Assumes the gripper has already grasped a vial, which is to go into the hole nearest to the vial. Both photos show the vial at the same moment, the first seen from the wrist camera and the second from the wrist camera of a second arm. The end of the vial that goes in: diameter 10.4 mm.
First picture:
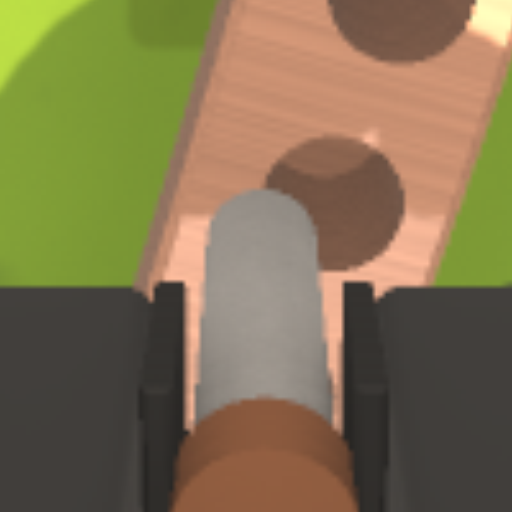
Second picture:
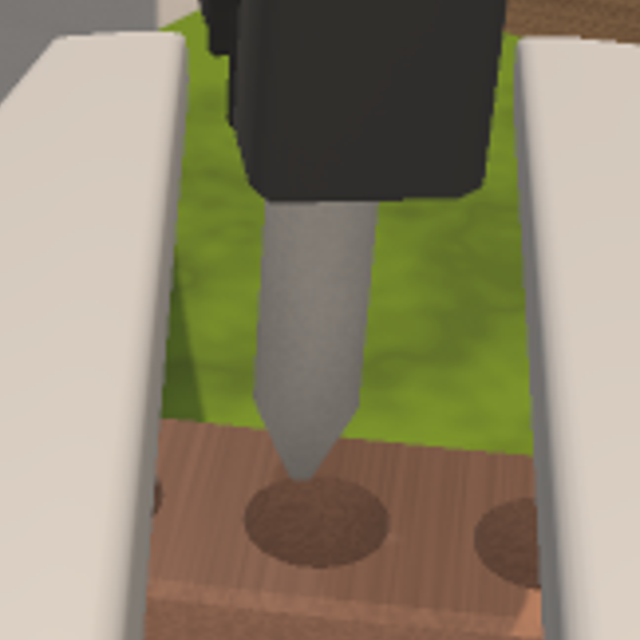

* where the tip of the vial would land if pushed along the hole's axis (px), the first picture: (261, 209)
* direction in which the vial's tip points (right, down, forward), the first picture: [0.01, -0.27, 0.96]
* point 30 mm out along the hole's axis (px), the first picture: (343, 324)
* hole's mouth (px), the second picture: (316, 520)
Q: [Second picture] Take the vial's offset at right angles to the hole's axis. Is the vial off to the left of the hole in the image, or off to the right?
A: It's off to the left.
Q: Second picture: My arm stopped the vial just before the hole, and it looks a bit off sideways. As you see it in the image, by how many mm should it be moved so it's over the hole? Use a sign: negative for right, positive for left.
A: -1.8 mm
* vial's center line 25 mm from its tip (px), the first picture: (262, 301)
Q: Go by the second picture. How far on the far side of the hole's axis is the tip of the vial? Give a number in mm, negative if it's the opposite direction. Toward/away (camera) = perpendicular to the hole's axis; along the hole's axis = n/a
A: 6.9
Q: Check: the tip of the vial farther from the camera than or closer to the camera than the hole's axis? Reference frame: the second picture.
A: farther
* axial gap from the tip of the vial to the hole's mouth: 0.5 mm
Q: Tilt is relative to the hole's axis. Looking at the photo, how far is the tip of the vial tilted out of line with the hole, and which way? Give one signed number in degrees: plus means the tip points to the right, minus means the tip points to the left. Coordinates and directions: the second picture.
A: -1.7°
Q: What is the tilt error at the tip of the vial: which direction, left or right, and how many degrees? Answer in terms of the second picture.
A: Left, 1.7°
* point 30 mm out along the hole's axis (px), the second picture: (329, 260)
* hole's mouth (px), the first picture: (332, 204)
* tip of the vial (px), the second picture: (300, 472)
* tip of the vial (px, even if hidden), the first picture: (261, 210)
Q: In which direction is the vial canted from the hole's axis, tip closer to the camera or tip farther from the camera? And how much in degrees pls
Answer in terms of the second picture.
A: 0.2° farther
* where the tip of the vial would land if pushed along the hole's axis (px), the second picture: (300, 476)
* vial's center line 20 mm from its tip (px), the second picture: (313, 307)
